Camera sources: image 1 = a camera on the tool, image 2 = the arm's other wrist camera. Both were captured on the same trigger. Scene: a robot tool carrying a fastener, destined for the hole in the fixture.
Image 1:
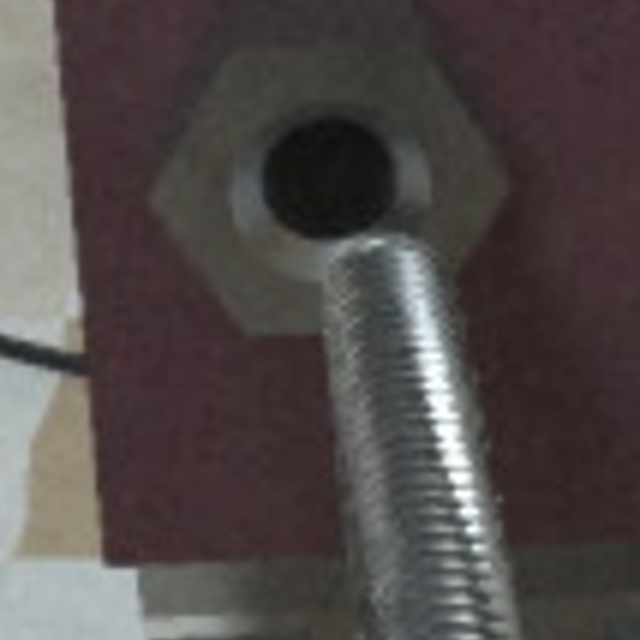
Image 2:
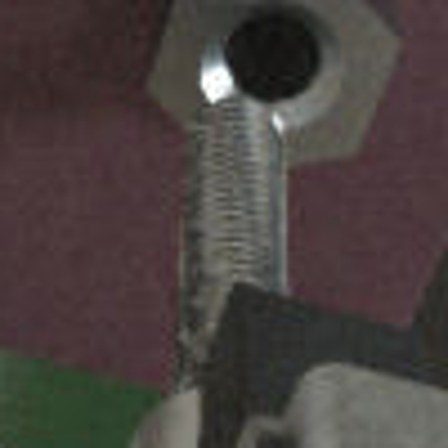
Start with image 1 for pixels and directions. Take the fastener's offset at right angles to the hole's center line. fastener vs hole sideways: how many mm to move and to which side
2.6 mm, left

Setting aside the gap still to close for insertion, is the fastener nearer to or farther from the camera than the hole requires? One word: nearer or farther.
farther
